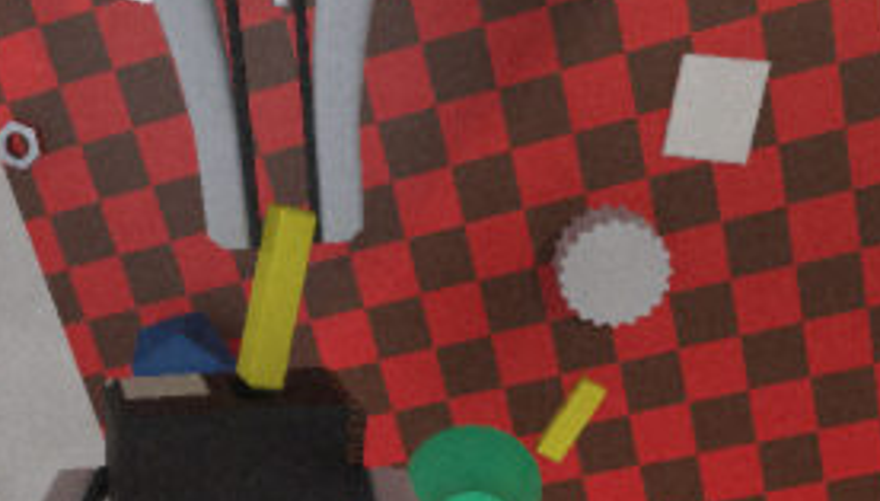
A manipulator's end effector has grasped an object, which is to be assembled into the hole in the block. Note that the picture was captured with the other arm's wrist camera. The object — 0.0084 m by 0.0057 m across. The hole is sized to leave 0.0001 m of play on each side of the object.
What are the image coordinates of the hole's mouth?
(250, 388)
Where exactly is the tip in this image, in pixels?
(258, 382)
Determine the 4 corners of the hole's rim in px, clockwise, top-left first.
(226, 379), (261, 377), (274, 397), (237, 400)
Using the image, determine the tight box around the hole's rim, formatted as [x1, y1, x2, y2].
[226, 377, 274, 400]
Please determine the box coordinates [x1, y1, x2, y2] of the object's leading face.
[238, 374, 278, 390]
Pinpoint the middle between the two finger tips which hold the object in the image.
(287, 241)
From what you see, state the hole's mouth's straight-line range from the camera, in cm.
17.6 cm
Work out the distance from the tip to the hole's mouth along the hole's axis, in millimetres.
1.1
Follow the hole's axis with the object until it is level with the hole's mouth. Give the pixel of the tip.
(258, 388)
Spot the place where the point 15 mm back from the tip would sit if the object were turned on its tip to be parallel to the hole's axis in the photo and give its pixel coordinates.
(261, 292)
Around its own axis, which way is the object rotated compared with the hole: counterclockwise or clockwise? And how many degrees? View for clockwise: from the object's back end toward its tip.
Unclear from this view: somewhere between 21° clockwise and 8° counterclockwise. I'd look again from closer, or from another side.
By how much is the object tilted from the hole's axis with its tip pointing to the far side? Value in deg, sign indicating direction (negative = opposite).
-11
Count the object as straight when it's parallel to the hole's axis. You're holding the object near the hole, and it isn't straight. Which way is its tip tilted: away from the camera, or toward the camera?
toward
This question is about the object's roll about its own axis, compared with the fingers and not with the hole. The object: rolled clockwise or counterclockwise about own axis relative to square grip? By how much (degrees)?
Unclear from this view: probably between 11° counterclockwise and 39° counterclockwise. A closer look or another angle would help.
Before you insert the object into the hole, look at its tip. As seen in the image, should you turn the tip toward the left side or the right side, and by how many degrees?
The right side, 9 degrees
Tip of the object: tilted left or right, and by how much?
Left by 9°
